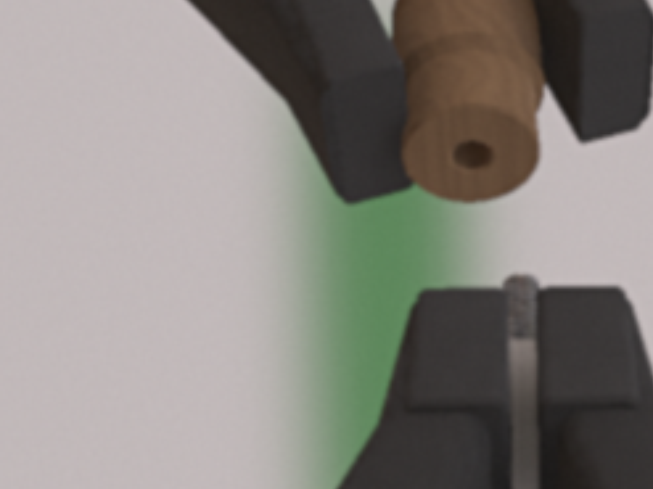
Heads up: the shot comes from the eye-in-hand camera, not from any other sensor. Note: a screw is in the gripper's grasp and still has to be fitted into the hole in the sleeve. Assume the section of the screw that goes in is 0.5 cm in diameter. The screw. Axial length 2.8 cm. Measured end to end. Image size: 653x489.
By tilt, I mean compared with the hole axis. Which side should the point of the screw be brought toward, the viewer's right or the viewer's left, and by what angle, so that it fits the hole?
The viewer's left, 3°
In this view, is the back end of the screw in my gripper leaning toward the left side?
Yes
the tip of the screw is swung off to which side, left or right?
right
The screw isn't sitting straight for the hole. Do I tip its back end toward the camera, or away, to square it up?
Away
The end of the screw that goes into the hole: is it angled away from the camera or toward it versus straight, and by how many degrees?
Away from the camera, 3°
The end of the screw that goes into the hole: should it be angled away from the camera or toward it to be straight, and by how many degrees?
Toward the camera, 3°
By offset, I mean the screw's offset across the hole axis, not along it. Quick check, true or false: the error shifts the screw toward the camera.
False
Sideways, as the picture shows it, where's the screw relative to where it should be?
Too far right
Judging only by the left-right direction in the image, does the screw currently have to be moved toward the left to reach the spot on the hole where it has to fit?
Yes
